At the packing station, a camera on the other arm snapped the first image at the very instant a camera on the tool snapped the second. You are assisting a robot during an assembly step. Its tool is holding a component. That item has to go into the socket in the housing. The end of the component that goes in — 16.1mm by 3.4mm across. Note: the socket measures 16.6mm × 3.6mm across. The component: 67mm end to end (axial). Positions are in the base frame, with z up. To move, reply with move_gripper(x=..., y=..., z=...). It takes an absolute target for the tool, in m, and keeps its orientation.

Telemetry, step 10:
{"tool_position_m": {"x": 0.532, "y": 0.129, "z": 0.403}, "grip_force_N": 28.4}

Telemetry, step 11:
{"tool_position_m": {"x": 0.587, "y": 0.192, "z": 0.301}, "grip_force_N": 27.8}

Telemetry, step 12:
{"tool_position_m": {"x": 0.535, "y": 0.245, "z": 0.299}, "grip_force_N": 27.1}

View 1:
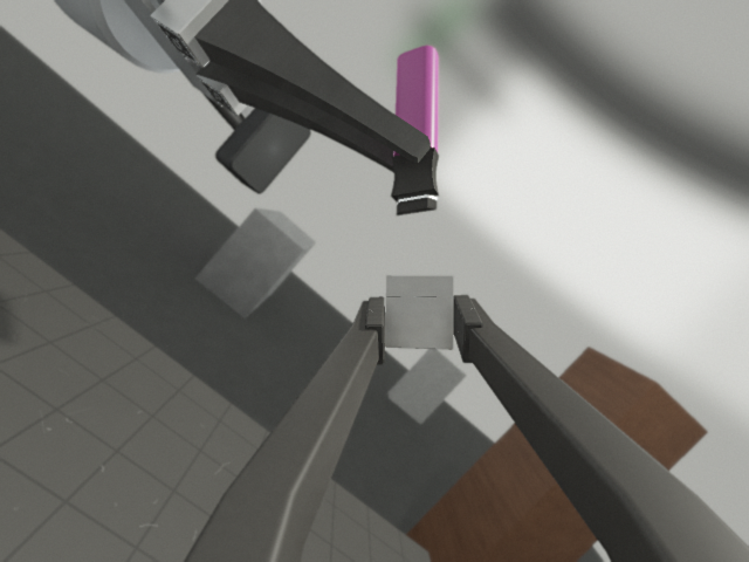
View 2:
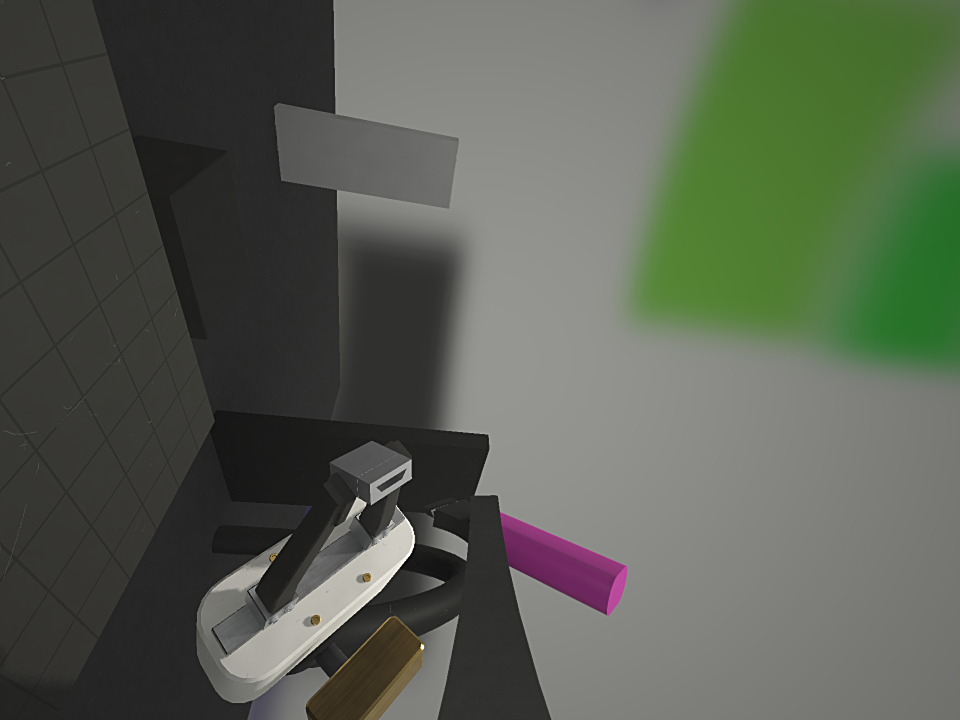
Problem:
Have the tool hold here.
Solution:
move_gripper(x=0.535, y=0.245, z=0.299)
